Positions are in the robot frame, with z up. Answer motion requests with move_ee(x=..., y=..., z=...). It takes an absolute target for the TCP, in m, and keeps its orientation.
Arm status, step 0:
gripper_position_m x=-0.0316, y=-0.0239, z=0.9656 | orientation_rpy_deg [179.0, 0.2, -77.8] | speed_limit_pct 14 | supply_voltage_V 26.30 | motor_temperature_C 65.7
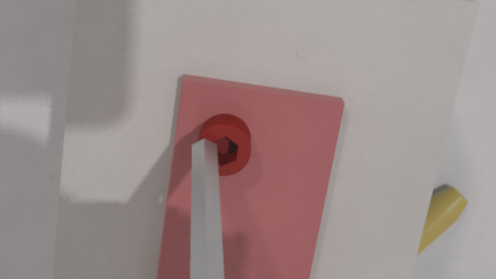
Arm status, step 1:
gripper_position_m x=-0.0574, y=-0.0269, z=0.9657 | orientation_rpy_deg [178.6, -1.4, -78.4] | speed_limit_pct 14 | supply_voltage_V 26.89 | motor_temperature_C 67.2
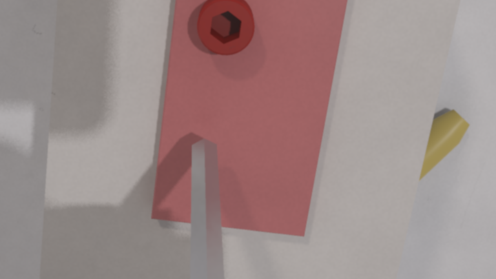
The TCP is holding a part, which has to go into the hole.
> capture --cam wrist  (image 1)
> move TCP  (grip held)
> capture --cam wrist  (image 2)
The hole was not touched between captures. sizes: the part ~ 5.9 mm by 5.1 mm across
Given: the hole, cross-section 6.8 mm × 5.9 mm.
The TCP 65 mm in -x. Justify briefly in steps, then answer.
Now at x=-0.0574, y=-0.0269, z=0.9657
Move by x=-0.0650, y=0.0000, z=0.0000
x: -0.0574 - 0.0650 = -0.1224
y: -0.0269 + 0.0000 = -0.0269
z: 0.9657 + 0.0000 = 0.9657
=> move_ee(x=-0.1224, y=-0.0269, z=0.9657)
